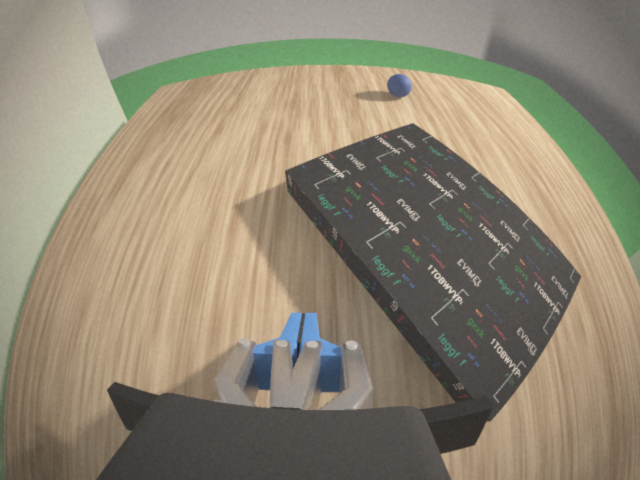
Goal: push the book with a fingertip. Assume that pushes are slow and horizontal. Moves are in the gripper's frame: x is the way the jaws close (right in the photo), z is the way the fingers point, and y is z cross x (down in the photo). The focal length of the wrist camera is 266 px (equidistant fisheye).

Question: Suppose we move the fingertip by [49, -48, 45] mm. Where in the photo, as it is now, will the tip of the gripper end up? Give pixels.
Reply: [382, 228]

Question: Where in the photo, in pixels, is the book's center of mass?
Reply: [446, 232]

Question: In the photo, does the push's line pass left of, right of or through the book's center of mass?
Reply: Left of it

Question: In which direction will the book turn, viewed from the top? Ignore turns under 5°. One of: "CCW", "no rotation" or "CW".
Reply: CW
